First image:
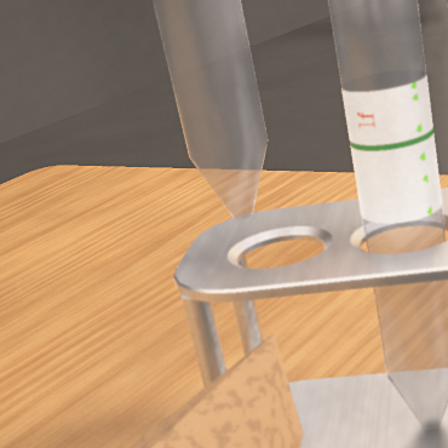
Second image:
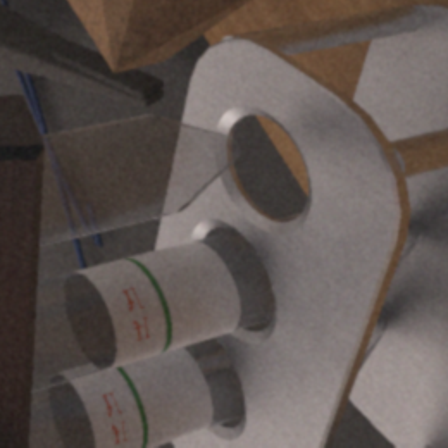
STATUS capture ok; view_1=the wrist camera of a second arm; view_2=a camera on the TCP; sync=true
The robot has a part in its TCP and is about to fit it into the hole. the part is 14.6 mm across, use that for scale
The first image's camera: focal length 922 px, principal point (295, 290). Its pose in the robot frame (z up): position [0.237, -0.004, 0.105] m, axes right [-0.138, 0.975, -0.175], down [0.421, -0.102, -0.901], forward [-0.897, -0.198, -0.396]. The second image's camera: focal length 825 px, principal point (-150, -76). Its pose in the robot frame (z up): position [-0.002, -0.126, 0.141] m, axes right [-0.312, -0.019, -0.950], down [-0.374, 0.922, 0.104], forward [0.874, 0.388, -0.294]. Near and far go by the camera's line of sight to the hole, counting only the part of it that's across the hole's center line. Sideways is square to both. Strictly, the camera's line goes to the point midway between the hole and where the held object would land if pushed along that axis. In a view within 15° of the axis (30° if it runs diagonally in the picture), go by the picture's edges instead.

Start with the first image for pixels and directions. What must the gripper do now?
Shift the part 5.6 mm right and 1.4 mm closer to the camera. Then guide it straight in.
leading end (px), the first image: (243, 215)
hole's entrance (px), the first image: (279, 246)
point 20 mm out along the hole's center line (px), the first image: (259, 143)
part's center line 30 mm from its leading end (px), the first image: (208, 54)
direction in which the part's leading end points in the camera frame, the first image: [0.18, 0.90, 0.40]
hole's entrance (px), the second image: (259, 169)
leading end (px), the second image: (231, 147)
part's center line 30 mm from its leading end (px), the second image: (61, 184)
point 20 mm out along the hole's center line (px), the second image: (154, 194)
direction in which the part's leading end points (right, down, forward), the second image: [0.95, -0.10, 0.29]
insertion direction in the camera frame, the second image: [0.95, -0.10, 0.29]
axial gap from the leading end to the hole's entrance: 6.9 mm
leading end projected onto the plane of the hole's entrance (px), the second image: (267, 139)
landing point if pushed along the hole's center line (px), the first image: (250, 250)
